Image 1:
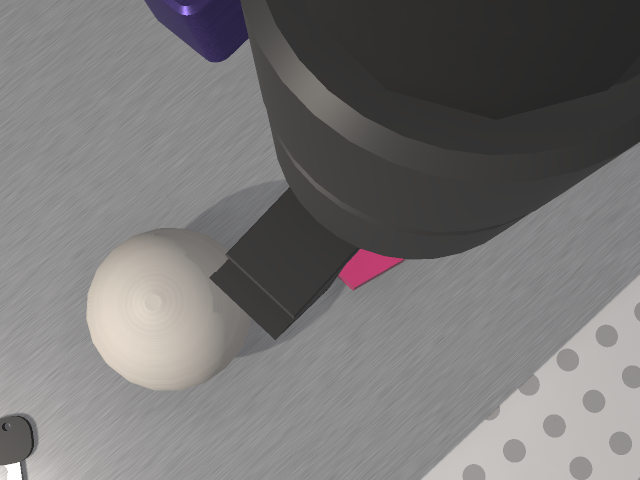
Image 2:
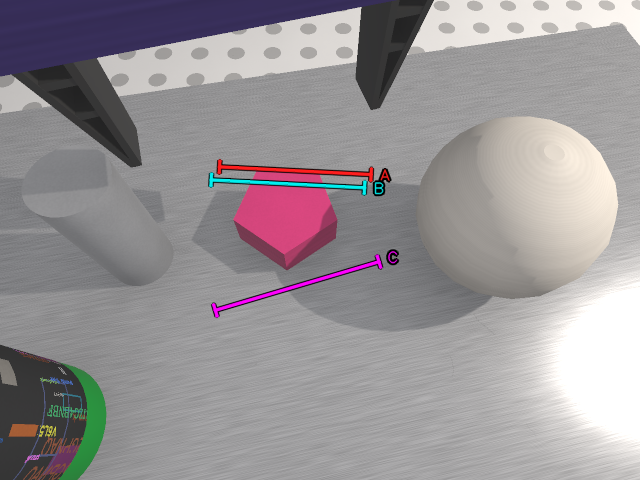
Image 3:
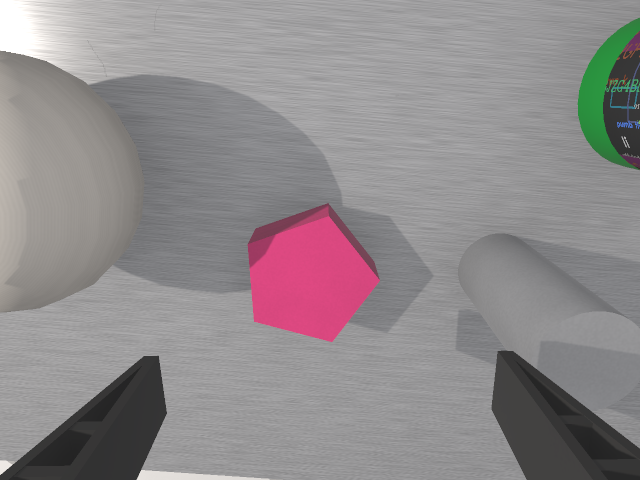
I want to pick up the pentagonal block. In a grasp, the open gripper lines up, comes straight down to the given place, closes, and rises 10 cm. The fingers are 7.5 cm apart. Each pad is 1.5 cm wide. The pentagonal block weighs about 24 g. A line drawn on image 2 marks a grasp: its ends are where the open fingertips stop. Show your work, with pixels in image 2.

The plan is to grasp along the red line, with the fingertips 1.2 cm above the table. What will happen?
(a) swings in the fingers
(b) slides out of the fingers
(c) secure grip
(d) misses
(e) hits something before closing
Open fingertips: (219, 166) and (371, 174)
Way in: clear.
The fingers overlap it by 0.7 cm from their tips.
Width at the pads: 2.9 cm
Once gripped, the pads press on it about 20° from head-on.
Weight: about 24 g
Center of mass: (287, 215), 1.9 cm horizontally from the middle of where it's gripped
The pads can hold that.
Answer: c
